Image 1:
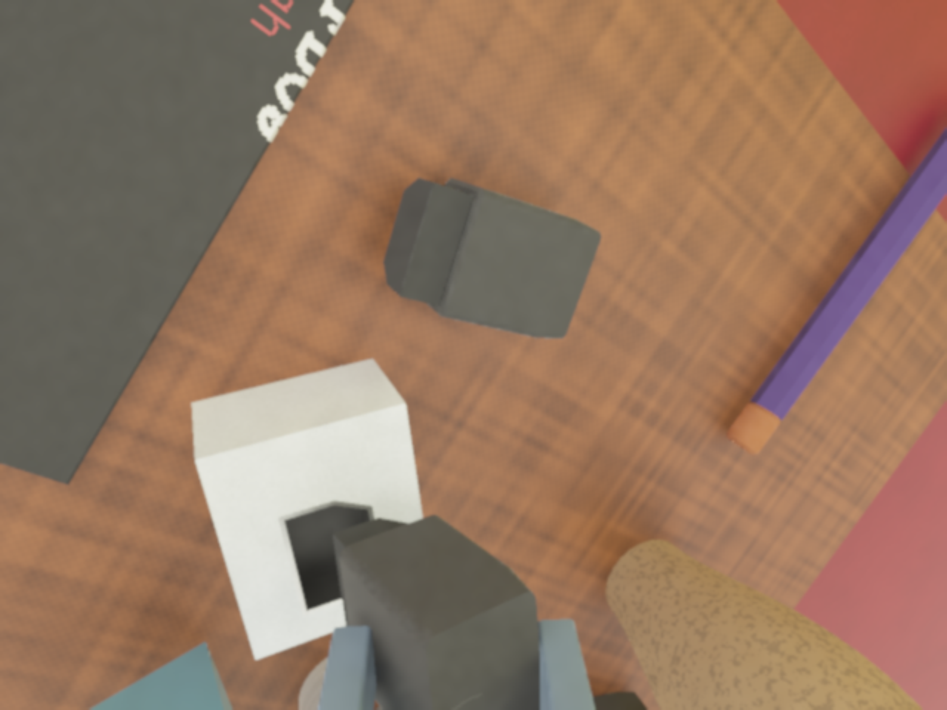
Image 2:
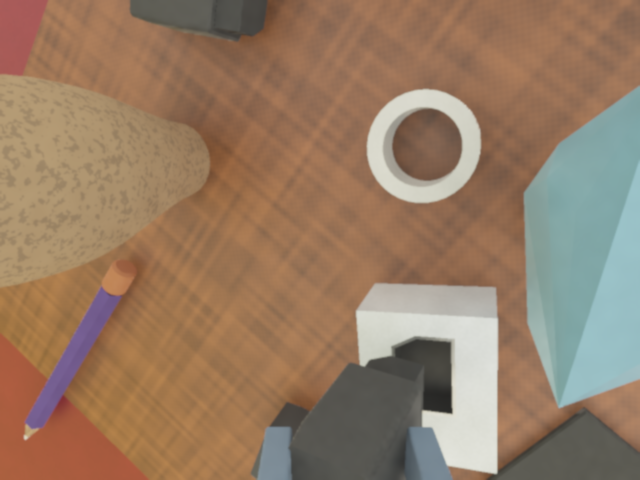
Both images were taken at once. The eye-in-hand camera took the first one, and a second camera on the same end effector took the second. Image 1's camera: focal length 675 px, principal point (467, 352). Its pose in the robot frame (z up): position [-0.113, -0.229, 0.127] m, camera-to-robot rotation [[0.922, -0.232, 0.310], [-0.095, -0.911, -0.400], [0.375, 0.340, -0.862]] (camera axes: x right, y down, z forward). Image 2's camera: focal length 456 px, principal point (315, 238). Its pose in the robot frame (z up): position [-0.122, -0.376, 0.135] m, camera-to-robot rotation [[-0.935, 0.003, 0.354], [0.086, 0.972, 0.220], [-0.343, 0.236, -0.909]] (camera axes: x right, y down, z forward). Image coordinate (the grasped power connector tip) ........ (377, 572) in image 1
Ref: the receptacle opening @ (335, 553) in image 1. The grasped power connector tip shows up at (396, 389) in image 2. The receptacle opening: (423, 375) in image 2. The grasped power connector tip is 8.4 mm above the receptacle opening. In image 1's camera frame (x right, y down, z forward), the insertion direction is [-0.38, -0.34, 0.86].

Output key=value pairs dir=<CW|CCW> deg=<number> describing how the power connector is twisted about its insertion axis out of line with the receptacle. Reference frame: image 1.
dir=CW deg=5
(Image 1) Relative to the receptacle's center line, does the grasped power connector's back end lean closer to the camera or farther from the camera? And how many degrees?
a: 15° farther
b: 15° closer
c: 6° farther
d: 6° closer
d
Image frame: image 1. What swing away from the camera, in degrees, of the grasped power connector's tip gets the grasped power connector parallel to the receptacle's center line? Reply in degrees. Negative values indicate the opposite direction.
-6
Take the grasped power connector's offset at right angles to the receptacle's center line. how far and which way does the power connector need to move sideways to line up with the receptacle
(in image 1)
5.7 mm left
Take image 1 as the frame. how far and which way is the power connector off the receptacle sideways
5.7 mm right
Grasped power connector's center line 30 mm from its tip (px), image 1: (467, 664)
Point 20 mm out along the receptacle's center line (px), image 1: (361, 628)
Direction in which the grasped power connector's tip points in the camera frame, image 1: [-0.53, -0.16, 0.83]
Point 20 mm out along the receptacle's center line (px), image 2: (411, 420)
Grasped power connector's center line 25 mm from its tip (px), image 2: (352, 463)
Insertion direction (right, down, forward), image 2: [0.34, -0.24, 0.91]
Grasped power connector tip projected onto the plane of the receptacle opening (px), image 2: (401, 373)
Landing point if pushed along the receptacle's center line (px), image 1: (365, 544)
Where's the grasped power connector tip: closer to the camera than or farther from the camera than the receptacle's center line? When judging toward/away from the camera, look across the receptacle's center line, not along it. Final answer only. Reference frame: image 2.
Farther
